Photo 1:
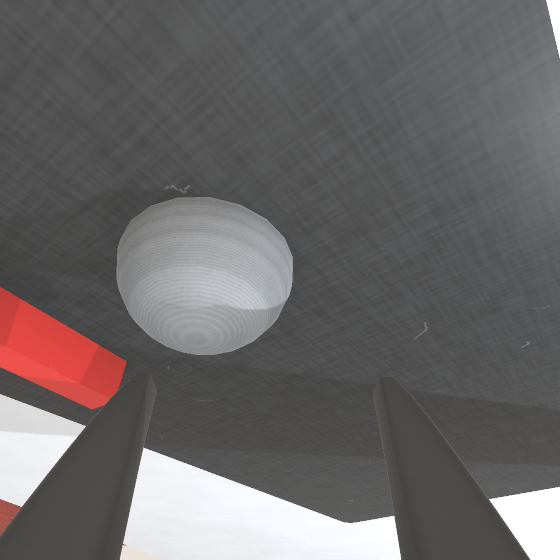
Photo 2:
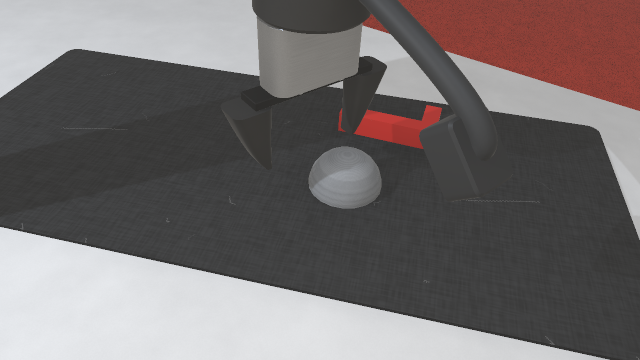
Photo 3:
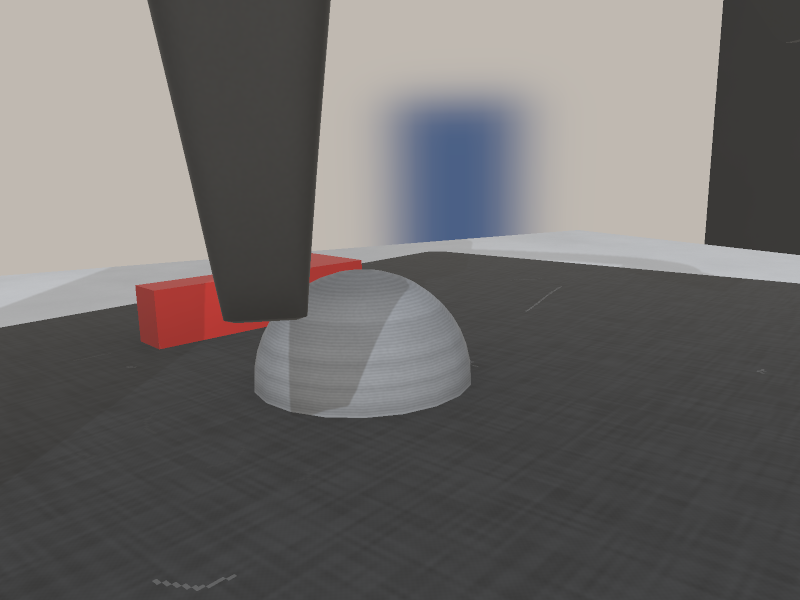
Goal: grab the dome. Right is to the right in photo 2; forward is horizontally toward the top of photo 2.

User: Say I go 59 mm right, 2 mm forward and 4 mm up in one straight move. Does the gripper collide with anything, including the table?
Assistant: No
